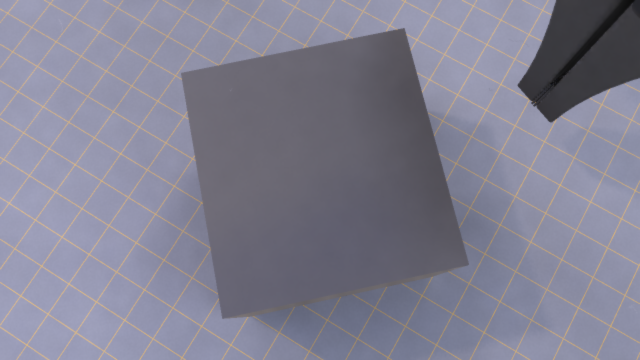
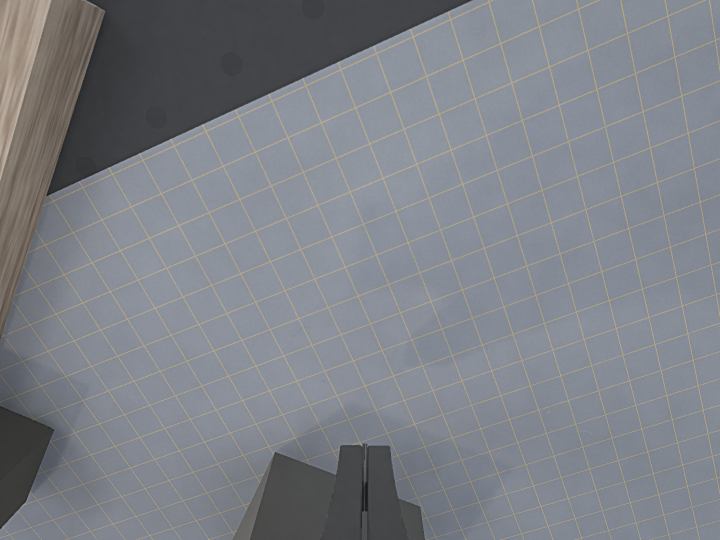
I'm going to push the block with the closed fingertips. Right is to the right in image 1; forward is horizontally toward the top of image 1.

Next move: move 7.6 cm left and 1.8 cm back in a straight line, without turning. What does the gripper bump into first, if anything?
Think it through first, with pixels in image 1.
Path of the gripper's tip: [545, 95] to [296, 152]
Height above the table: 3.5 cm to 3.5 cm
After 3.3 cm, a finger hits the block at [419, 89].
Answer: The block
